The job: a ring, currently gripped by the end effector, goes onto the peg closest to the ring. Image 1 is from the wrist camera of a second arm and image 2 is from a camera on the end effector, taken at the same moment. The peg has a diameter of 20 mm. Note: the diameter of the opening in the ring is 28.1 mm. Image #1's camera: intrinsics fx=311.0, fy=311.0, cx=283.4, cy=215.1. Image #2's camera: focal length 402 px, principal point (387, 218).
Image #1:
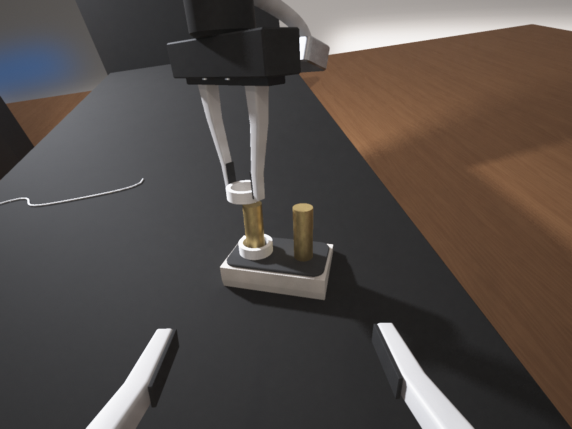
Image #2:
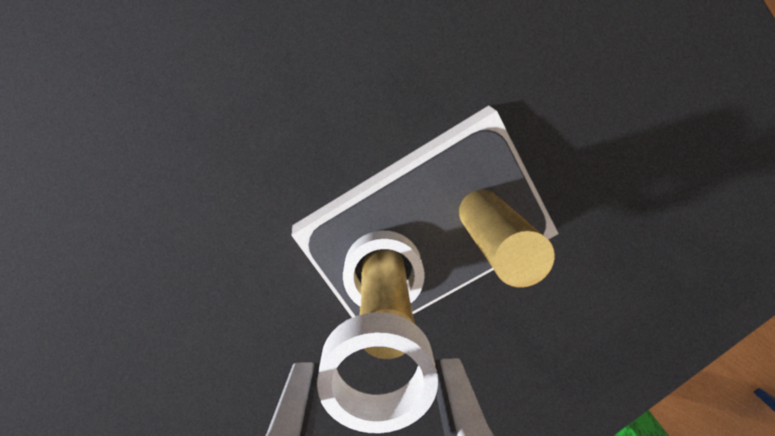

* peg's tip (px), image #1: (252, 203)
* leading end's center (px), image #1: (245, 197)
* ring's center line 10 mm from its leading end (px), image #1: (244, 188)
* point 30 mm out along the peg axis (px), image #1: (249, 175)
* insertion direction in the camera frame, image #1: [0.04, 0.90, 0.44]
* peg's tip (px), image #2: (387, 334)
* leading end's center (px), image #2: (377, 360)
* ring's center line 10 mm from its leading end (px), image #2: (377, 381)
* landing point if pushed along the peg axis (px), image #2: (377, 346)
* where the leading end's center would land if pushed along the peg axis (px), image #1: (246, 204)
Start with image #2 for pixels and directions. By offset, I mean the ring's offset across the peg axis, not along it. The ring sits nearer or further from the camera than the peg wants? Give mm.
Further, 4.6 mm.
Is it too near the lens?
No
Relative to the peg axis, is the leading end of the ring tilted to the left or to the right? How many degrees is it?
0 degrees
